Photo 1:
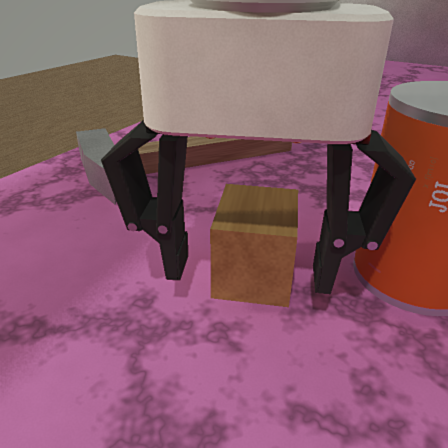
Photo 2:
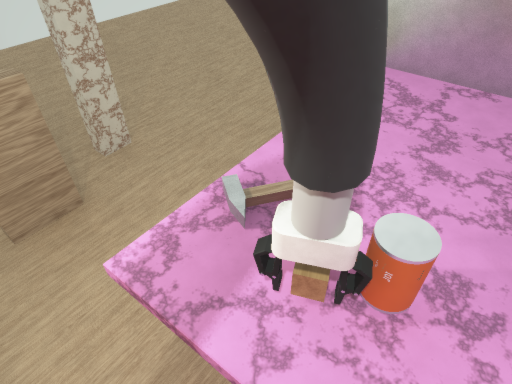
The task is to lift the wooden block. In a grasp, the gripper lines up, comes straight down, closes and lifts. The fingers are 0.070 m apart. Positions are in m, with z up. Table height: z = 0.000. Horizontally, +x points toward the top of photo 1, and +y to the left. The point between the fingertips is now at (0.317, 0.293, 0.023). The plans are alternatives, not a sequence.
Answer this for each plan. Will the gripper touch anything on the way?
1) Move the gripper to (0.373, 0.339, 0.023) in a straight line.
Yes
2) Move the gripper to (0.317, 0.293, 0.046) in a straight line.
No
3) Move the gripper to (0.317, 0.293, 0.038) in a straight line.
No
